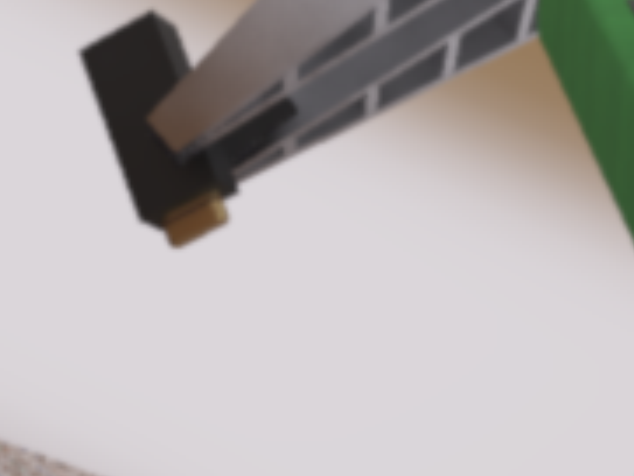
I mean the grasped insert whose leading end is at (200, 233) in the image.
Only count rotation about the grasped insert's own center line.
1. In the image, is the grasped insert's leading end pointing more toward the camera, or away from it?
Toward
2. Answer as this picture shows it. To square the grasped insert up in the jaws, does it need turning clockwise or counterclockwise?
Clockwise
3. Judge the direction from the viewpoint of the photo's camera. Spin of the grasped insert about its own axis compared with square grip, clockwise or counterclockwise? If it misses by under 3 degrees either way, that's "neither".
Counterclockwise
